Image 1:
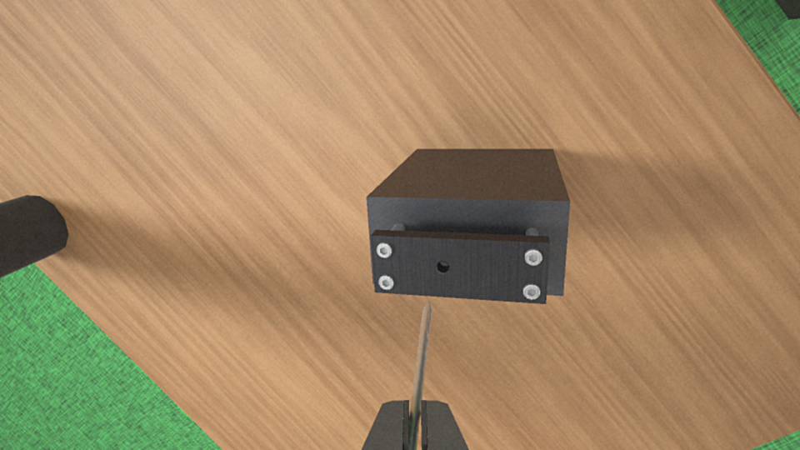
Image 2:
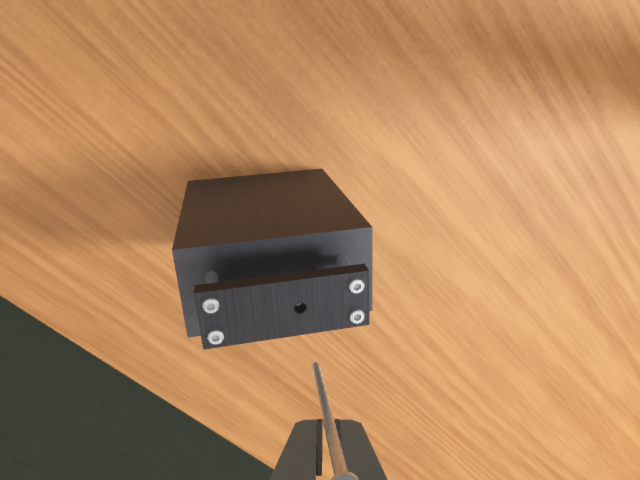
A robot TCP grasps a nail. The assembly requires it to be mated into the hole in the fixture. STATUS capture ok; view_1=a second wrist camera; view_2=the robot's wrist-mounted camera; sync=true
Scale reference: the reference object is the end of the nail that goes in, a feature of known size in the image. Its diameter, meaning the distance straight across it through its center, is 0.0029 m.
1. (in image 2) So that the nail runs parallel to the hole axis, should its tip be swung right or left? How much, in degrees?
Left, 1°
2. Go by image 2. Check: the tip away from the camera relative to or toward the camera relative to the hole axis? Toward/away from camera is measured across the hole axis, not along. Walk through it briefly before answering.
Image 2: tip at [314, 362], hole at [300, 308]
Image 1: tip at [428, 300], hole at [442, 267]
Let g be the gap along the axis, d the offset away from image 2's camera, and s the offset to the right in image 2
s ≈ -0.7 mm
In image 2 it looks 18.4 mm out along the axis: 0.52 g + 0.85 d = 18.4
In image 1 it looks 11.6 mm out along the axis: 0.45 g - 0.77 d + 0.45 s = 11.6
Solving: g = 31.0 mm, d = 2.7 mm
=> Away
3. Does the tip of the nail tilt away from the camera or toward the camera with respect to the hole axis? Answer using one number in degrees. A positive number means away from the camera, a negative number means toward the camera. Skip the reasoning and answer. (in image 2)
17
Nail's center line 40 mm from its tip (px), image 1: [415, 413]
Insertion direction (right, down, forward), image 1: [0.22, -0.33, 0.92]
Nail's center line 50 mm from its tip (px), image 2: [333, 439]
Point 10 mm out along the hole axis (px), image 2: [304, 322]
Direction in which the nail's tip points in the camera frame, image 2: [-0.09, -0.10, 0.99]
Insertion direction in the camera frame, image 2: [-0.19, -0.37, 0.91]
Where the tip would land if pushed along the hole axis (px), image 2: [300, 314]
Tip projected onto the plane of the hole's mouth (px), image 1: [443, 261]
